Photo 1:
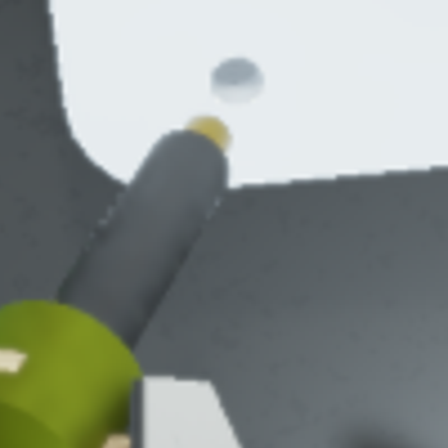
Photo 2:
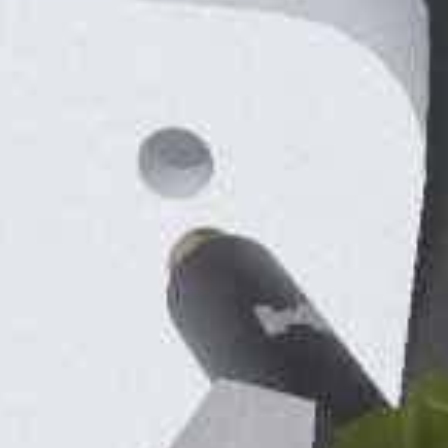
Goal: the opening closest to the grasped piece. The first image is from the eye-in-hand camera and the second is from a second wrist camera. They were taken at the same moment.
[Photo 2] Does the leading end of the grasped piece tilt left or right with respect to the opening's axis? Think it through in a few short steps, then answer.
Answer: Leading end at (202, 260)
10 mm back along its center line: (252, 331)
If it were straight, that would be at (184, 343)
The difference has a component of 63.4 px right
At about 19.39 px/mm, that's 63.4 / 19.39 = 3.3 mm
Its tail end leans asin(3.3 / 10) = 19° that way, so its leading end points left
So: left
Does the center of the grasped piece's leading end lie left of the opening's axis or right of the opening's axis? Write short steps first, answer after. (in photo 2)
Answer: Leading end at (202, 260), opening at (175, 164)
Gap along the axis ≈ 11.5 mm
Pushed straight in, it lands at (220, 177)
Its miss has a component of 47.4 px right
Scale that way ≈ 16.98 px/mm
Offset = 47.4 / 16.98 = 2.8 mm
So: right
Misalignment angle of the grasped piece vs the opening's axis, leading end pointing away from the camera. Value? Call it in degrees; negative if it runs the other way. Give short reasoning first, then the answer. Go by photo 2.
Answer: Leading end at (202, 260)
10 mm back along its center line: (252, 331)
If it were straight, that would be at (184, 343)
The difference has a component of 23.4 px toward the camera
At about 17.32 px/mm, that's 23.4 / 17.32 = 1.4 mm
Its tail end leans asin(1.4 / 10) = 8° that way, so its leading end points away from the camera
So: 8
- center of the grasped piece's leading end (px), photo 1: (208, 135)
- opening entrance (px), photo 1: (236, 82)
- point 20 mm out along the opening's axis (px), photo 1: (250, 184)
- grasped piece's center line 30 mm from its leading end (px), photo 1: (74, 353)
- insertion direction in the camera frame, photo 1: [0.08, -0.37, 0.92]
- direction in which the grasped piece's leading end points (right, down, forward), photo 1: [0.41, -0.45, 0.79]
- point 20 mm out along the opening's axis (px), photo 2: (135, 315)
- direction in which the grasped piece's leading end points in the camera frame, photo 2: [-0.31, -0.52, 0.80]
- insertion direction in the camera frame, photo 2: [0.04, -0.58, 0.81]
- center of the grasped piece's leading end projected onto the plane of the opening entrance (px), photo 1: (203, 79)
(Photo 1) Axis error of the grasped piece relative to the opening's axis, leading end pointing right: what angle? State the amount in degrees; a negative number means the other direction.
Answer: 20
